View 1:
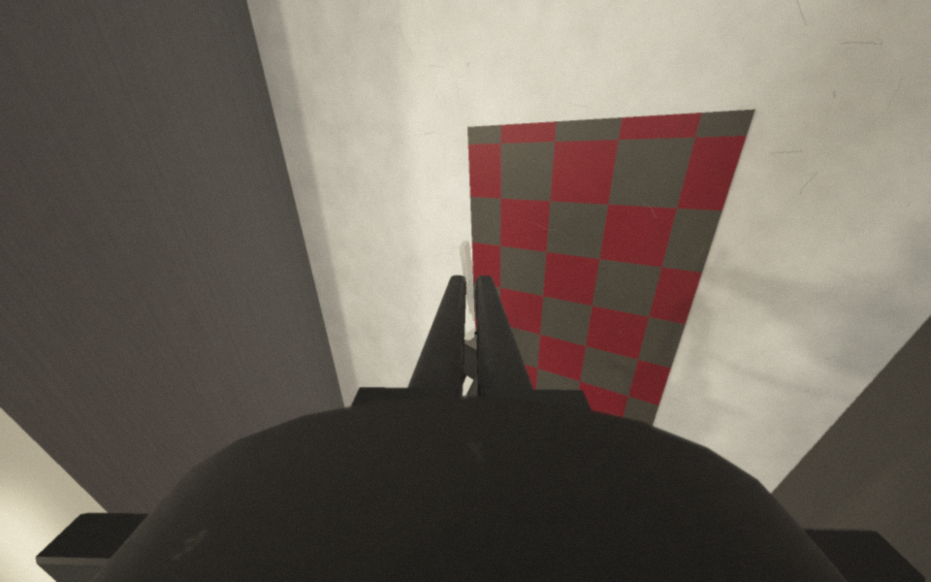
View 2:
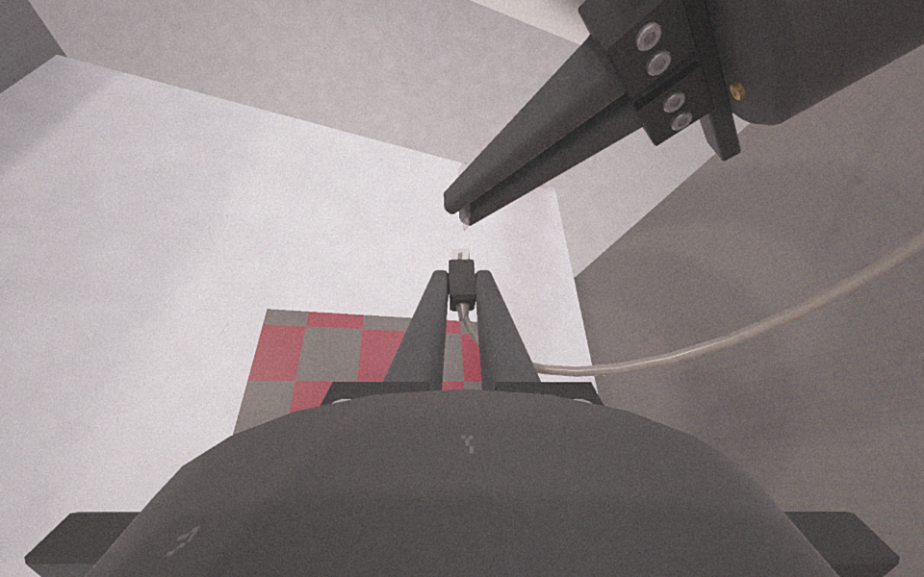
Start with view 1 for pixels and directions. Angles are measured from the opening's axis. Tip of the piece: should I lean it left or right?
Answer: Left.
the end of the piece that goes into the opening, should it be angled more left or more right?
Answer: left
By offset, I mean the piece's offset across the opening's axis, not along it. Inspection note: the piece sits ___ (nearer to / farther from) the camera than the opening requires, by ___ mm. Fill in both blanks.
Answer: Nearer to, 5.5 mm
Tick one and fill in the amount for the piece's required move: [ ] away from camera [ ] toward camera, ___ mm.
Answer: Away from camera, 5.5 mm
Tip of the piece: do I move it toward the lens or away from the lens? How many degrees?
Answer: Toward the lens, 7°
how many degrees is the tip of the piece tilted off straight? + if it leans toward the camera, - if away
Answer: -7°
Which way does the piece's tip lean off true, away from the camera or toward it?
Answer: Away
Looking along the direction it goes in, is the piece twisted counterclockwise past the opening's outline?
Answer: Yes.
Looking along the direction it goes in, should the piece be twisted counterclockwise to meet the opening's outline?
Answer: No.
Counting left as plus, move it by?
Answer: -1.3 mm
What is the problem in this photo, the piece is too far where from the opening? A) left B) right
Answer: A
